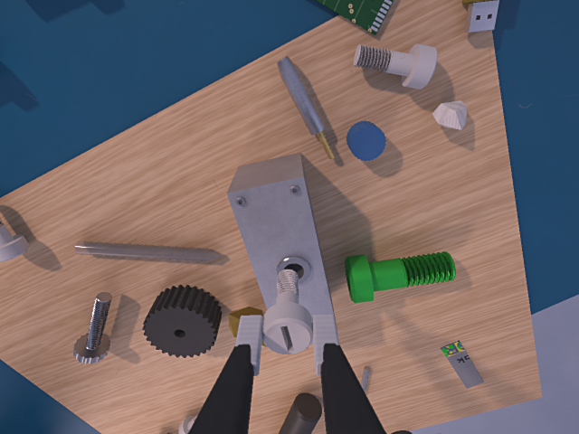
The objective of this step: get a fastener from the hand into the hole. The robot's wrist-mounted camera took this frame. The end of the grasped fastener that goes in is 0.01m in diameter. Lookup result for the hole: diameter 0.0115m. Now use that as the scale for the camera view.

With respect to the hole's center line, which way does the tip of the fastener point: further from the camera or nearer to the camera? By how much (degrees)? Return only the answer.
0.1 degrees further
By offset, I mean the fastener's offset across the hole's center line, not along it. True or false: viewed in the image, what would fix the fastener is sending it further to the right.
True
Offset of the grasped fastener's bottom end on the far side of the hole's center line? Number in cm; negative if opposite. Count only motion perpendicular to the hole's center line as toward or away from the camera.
-1.2
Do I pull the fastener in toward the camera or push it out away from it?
Push it out away from the camera, 12 mm.
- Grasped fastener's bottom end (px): [287, 277]
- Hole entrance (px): [293, 272]
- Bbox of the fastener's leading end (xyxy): [277, 268, 297, 285]
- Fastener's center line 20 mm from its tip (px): [287, 307]
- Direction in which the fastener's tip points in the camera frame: [0.00, -0.47, 0.88]
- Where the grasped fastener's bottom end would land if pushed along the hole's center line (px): [287, 253]
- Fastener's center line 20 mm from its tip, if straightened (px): [287, 307]
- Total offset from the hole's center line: 1.3 cm
